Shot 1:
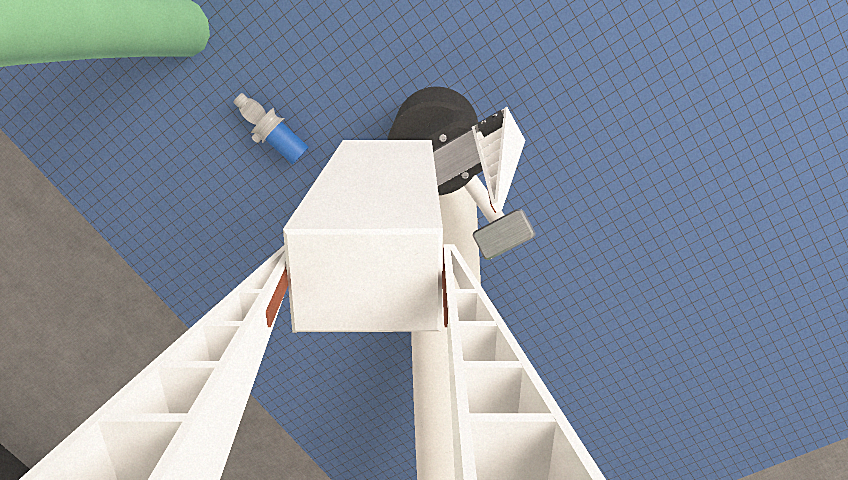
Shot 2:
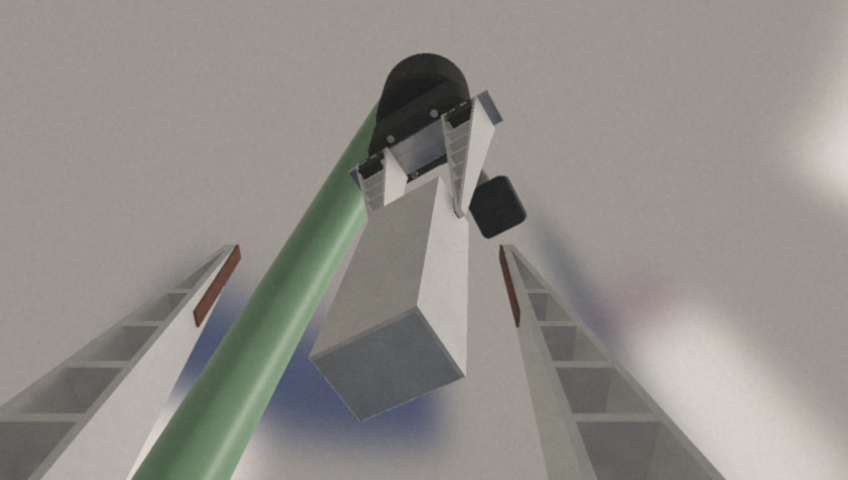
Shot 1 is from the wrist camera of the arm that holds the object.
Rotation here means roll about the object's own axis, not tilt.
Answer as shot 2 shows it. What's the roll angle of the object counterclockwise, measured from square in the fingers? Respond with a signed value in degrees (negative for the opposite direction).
0
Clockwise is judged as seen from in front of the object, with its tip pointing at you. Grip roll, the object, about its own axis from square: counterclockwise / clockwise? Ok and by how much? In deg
0 degrees
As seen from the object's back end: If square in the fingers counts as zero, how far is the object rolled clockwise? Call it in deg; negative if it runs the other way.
0
